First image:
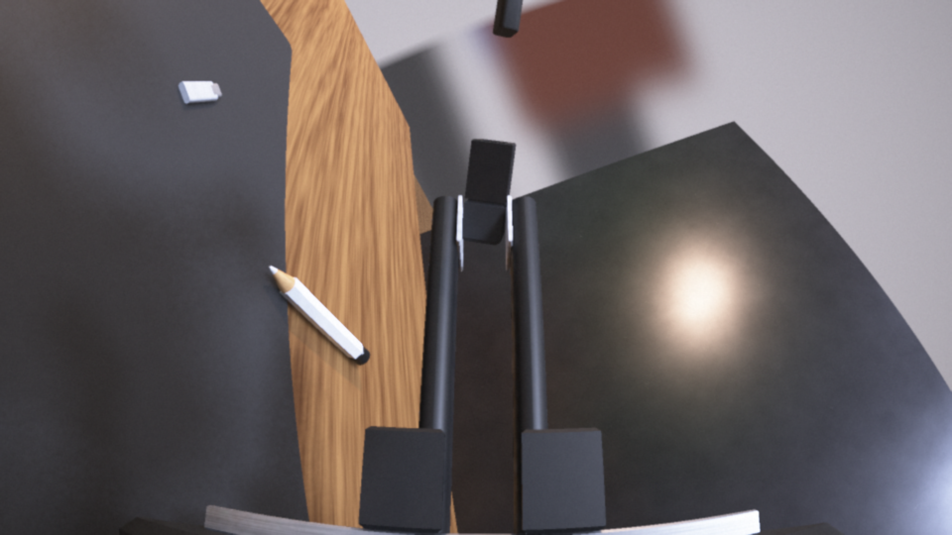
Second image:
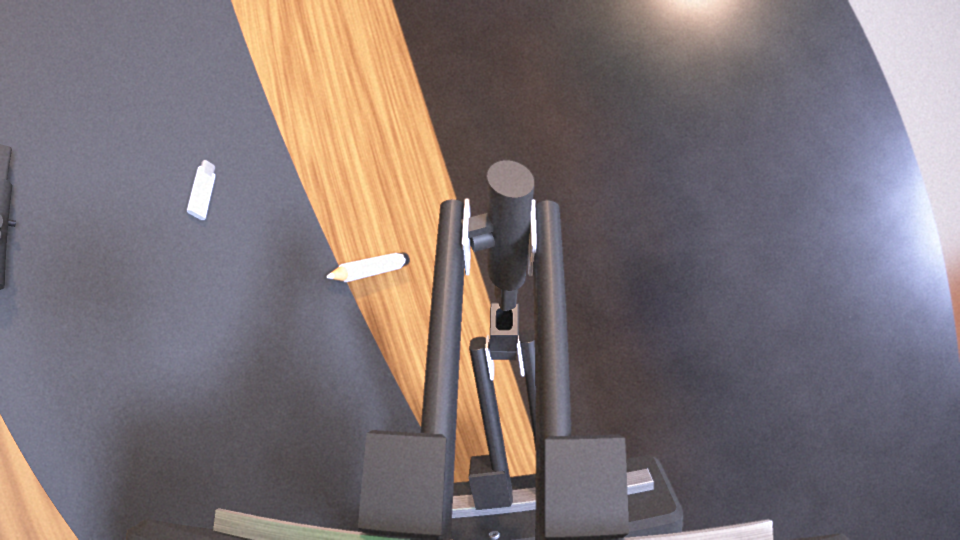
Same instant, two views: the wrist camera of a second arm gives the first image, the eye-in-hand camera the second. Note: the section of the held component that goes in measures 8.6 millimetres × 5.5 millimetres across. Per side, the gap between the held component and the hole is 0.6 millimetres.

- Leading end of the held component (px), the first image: [505, 32]
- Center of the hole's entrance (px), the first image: [495, 140]
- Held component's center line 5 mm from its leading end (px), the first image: [507, 15]
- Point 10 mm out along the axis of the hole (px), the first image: [499, 105]
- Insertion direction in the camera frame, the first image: [-0.12, 0.96, 0.26]
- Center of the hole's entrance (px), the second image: [504, 319]
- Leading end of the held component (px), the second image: [505, 300]
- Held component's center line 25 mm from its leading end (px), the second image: [507, 252]
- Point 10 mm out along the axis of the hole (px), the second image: [504, 307]
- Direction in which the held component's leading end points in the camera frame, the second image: [0.01, 0.63, 0.77]
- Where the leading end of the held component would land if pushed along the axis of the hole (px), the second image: [503, 335]
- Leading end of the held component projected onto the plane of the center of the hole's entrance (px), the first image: [491, 141]

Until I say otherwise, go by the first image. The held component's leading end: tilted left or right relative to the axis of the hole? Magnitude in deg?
1.1° left

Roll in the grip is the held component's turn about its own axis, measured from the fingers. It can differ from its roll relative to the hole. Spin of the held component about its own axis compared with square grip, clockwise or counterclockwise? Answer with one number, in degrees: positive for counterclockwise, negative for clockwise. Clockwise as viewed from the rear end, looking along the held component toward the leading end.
21.0

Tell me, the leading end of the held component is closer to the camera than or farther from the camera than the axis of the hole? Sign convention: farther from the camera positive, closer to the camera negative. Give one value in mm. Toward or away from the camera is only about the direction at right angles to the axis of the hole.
-6.8

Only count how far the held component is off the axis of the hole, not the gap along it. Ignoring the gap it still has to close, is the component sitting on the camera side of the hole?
Yes

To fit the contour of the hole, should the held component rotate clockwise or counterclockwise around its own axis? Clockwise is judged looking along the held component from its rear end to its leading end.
Clockwise

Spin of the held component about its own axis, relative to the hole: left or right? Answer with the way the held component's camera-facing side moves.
Right

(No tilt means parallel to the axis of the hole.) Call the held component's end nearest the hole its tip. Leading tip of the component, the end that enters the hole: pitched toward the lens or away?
Toward the lens

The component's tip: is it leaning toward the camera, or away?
toward
